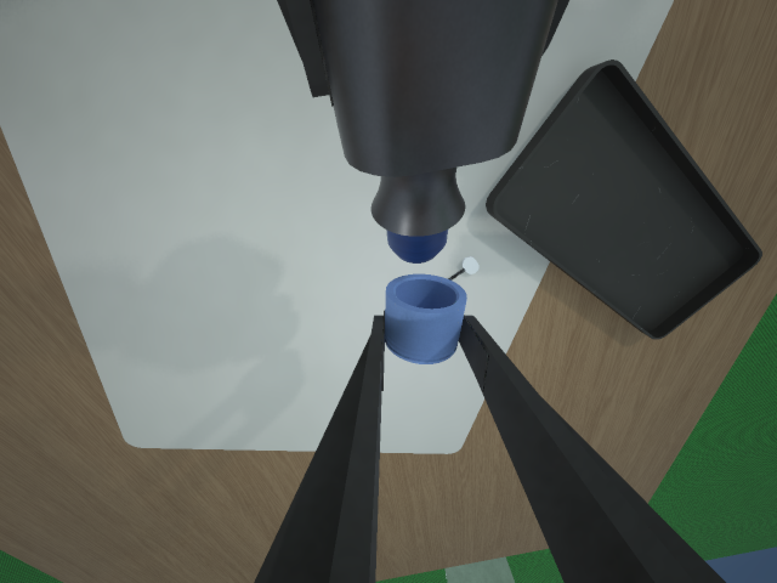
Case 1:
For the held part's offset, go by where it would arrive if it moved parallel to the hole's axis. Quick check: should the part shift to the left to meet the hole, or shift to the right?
It should shift to the right.
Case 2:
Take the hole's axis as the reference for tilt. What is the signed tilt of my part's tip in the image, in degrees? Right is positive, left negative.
3°
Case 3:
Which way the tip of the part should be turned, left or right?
It should be turned to the left.
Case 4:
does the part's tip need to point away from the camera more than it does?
no
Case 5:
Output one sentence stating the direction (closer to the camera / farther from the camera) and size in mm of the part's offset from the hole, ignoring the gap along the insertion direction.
The part is 16.0 mm farther from the camera.
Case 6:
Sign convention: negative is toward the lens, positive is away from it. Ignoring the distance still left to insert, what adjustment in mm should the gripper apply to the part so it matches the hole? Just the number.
-16.0
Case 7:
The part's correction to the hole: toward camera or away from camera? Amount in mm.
Toward camera, 16.0 mm.
